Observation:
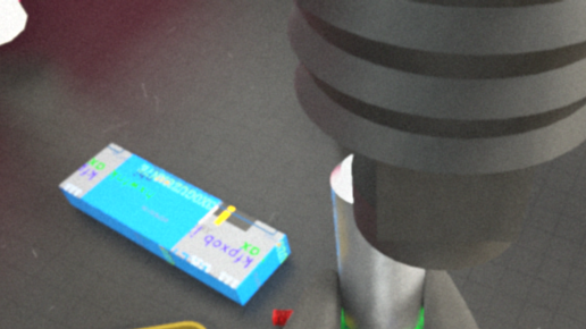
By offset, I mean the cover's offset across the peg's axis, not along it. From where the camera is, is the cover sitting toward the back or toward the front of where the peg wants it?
front

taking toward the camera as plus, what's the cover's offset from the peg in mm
+13.7 mm

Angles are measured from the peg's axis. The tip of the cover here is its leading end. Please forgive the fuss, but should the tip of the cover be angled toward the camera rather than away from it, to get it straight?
Yes

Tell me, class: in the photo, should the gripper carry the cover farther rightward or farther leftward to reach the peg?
It should carry it farther leftward.

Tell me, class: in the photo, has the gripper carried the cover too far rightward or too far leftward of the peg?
It has carried it too far rightward.
